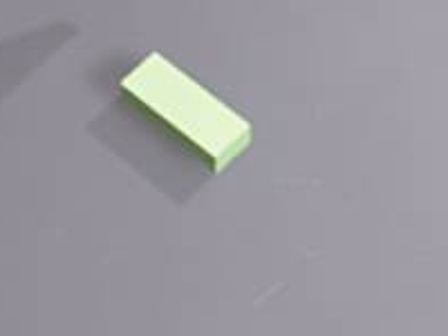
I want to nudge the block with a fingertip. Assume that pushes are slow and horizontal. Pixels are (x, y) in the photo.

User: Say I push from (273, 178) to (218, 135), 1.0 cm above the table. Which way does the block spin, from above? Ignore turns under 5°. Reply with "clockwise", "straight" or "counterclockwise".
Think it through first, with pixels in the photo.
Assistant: In the photo, it goes mostly left.
The center of mass is at (185, 112).
The push's line passes through the center of mass.
Pushing left, through the center of mass, slides it with almost no turn.
Answer: straight
